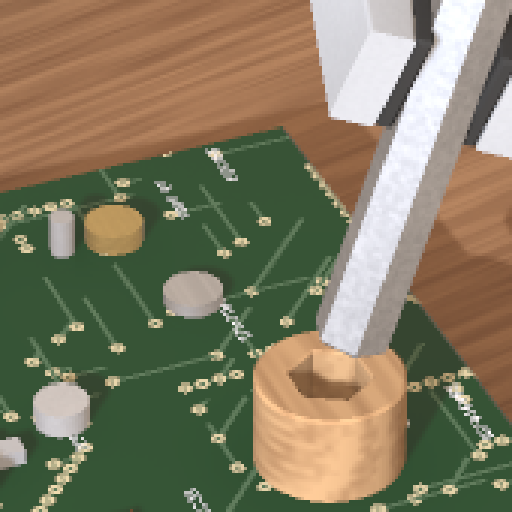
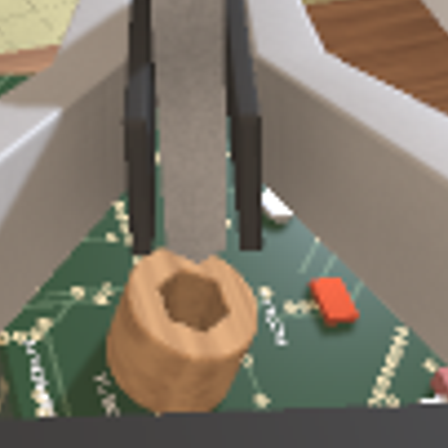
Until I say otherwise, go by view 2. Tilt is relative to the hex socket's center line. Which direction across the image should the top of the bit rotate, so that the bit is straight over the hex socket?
Right
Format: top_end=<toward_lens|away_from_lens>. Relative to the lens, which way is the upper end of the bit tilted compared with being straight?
top_end=toward_lens
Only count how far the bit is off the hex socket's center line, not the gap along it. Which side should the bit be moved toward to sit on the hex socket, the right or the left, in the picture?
right
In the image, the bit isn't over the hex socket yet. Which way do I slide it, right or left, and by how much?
Right, 3 mm
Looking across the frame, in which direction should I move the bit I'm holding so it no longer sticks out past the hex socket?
To the right.
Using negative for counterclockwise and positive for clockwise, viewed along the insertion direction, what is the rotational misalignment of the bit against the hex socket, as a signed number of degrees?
+17°
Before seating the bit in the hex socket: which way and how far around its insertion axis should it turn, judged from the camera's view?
counterclockwise 17°
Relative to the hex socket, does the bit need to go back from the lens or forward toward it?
Forward toward the lens, 3 mm.
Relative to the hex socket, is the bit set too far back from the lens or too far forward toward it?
Too far back from the lens, 3 mm.
